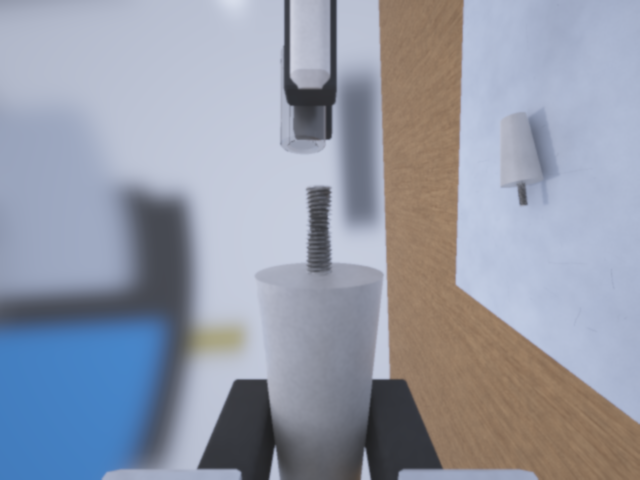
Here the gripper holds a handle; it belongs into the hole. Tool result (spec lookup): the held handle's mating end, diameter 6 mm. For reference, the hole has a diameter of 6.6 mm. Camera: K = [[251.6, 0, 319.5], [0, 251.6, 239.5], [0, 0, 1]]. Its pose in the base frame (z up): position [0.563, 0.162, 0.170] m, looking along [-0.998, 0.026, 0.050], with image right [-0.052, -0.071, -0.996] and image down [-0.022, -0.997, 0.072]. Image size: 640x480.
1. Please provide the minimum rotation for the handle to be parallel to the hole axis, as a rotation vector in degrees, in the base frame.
[0, 0, 5]
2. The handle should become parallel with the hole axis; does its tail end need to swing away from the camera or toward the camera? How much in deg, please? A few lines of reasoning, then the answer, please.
Tip at x=318, y=186
50 mm back along its center line: x=320, y=405
If it were straight, that would be at x=318, y=420
The difference has a component of 14.0 px away from the camera
At about 3.0 px/mm, that's 14.0 / 3.0 = 4.7 mm
Its tail end leans asin(4.7 / 50) = 5° that way, so its tip points toward the camera
=> Toward, 5 degrees
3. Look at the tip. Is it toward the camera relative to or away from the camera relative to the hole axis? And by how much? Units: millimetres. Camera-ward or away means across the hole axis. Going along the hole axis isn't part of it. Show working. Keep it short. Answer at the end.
Tip at x=318, y=186, hole at x=302, y=146
Gap along the axis ≈ 11.8 mm
Pushed straight in, it lands at x=318, y=133
Its miss has a component of 13.9 px toward the camera
Scale that way ≈ 1.79 px/mm
Offset = 13.9 / 1.79 = 7.8 mm
=> Toward, 7.8 mm
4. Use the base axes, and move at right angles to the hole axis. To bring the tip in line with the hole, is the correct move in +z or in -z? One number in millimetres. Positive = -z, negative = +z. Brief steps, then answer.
Move right ≈ -3.7 mm, along [-0.09, -0.07, -0.99]
Move away from the camera ≈ 7.8 mm, along [-1.00, 0.01, 0.09]
z: -3.7 × -0.99 + 7.8 × 0.09 = 4.4 mm
=> -4.4
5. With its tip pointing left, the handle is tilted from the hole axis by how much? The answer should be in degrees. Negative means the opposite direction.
1
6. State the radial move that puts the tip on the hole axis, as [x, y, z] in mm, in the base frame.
[-7.4, 0.3, 4.4]
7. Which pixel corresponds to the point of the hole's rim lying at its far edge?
x=303, y=151
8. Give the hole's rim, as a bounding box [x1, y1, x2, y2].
[289, 141, 315, 151]
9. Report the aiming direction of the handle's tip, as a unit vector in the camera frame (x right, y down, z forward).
[-0.01, -1.00, -0.07]
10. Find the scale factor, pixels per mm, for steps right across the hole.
4.0
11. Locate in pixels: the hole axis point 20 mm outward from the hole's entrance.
x=302, y=227
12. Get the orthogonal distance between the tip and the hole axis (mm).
8.6 mm
